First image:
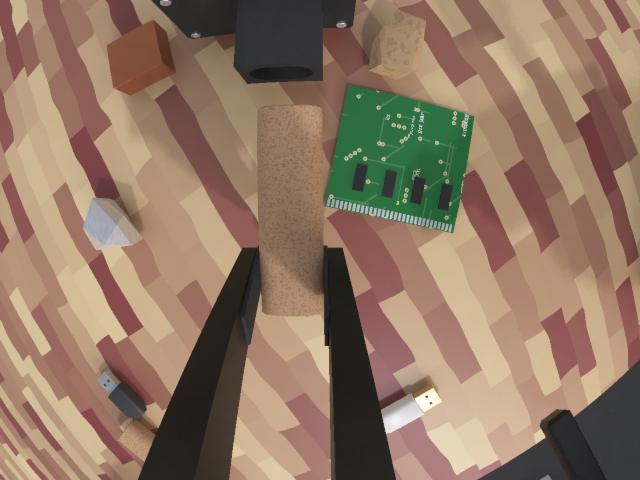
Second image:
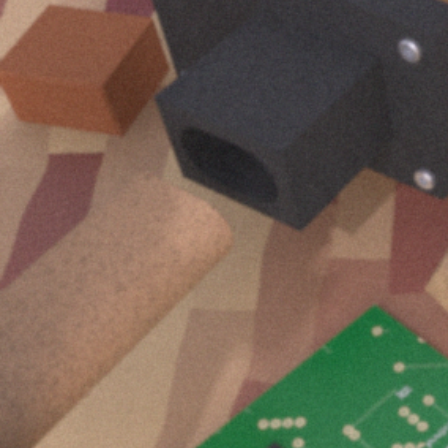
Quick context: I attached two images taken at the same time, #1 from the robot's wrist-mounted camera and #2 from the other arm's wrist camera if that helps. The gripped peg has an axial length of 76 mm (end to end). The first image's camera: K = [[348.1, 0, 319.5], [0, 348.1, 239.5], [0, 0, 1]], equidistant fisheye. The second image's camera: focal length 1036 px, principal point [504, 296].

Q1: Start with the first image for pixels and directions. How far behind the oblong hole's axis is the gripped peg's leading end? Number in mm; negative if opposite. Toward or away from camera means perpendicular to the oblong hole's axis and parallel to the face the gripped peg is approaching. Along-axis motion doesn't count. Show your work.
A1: The first image: tip at [289, 108], oblong hole at [280, 73]
The second image: tip at [185, 210], oblong hole at [228, 165]
Let g be the gap along the axis, d the offset away from the first image's camera, and s the offset to the right in the first image
s ≈ 3.5 mm
In the first image it looks 13.3 mm out along the axis: 0.94 g + 0.34 d = 13.3
In the second image it looks 0.7 mm across the axis (down is positive): 0.56 d + 0.83 s = 0.7
Solving: g = 15.6 mm, d = -3.9 mm
=> -3.9

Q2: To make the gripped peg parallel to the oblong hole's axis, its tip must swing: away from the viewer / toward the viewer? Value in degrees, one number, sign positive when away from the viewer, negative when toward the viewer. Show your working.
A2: If it were straight, the gripped peg would be seen about 76° from end-on
It's seen about 76° from end-on
Its back end leans 76 - 76 = 0°
=> 0

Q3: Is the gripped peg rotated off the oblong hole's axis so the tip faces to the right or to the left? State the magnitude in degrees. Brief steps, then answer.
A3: Tip at [289, 108]
50 mm back along its center line: [291, 243]
If it were straight, that would be at [289, 243]
The difference has a component of 1.5 px to the right
At about 2.71 px/mm, that's 1.5 / 2.71 = 0.6 mm
Its back end leans asin(0.6 / 50) = 1° that way, so its tip points to the left
=> 1 degree left

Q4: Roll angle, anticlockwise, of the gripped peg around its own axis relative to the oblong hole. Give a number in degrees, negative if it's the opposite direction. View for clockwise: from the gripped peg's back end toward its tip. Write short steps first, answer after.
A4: Across its tip, its midline runs from [259, 110] to [320, 108]
Matched to the oblong hole, that would run from [259, 110] to [320, 107]
So it's rolled about 2° clockwise
=> -2
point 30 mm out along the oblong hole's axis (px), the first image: [279, 148]
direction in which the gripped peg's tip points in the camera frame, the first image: [-0.01, -0.99, -0.13]
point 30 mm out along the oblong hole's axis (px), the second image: [119, 264]
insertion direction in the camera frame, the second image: [0.52, -0.67, 0.53]
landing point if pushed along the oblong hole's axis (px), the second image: [240, 160]
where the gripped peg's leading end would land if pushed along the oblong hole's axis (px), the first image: [290, 70]
